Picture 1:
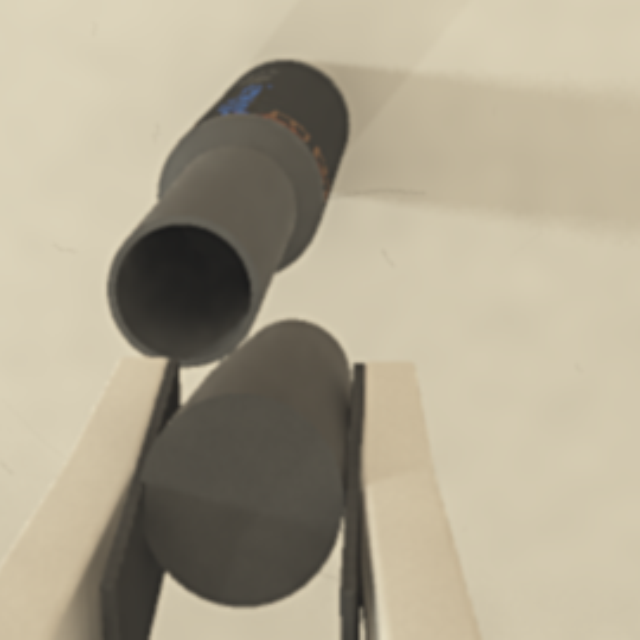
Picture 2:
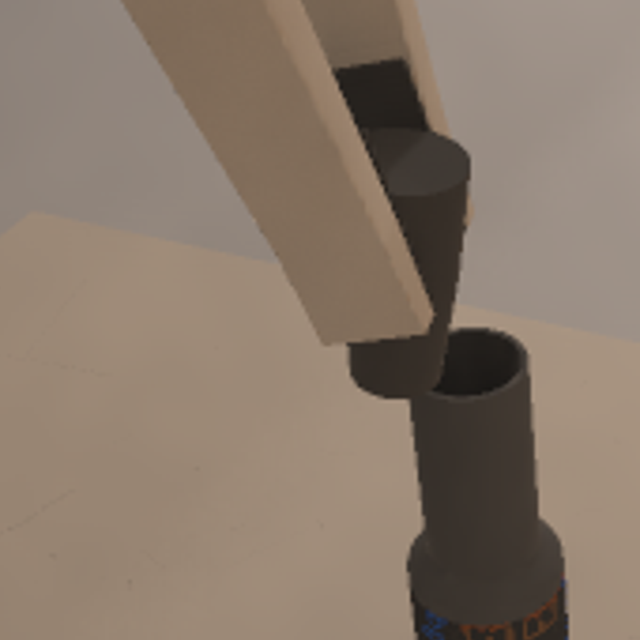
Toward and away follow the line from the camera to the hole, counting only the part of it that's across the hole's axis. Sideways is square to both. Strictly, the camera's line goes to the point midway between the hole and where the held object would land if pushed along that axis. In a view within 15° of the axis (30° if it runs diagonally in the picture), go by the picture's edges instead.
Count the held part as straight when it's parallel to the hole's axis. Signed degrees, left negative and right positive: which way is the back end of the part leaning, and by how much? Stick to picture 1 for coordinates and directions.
-3°
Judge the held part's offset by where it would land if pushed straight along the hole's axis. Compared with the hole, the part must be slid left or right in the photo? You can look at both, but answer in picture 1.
Left
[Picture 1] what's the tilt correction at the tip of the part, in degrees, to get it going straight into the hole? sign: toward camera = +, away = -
+7°
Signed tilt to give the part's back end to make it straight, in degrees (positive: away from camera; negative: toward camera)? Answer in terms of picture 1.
+7°
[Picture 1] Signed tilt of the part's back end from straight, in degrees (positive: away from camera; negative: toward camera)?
-7°
